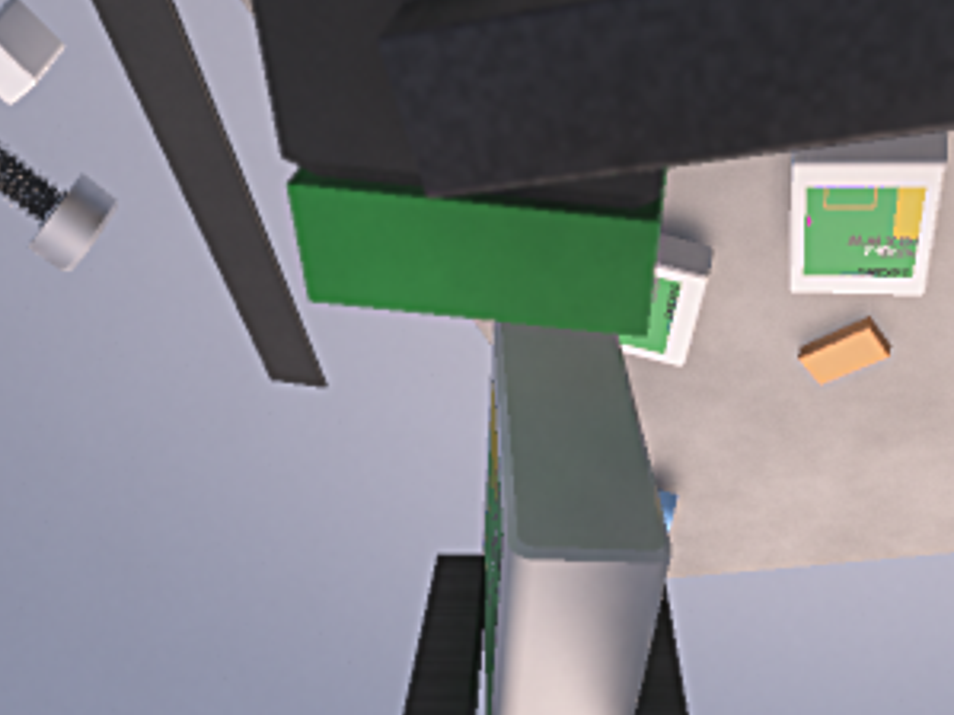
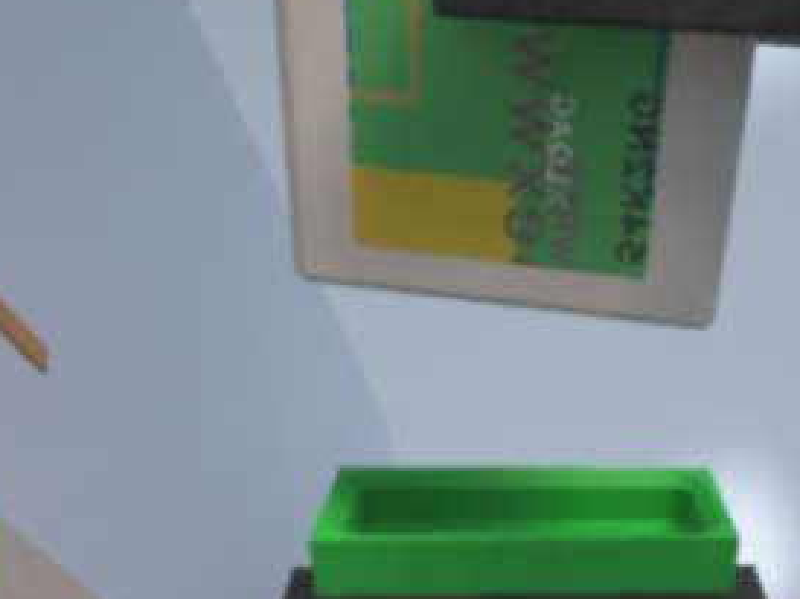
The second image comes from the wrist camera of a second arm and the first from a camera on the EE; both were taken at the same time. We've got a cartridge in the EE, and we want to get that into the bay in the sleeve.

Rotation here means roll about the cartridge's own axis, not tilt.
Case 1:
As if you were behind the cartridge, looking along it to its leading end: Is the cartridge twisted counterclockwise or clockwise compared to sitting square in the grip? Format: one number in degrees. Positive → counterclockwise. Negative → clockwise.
-4.9
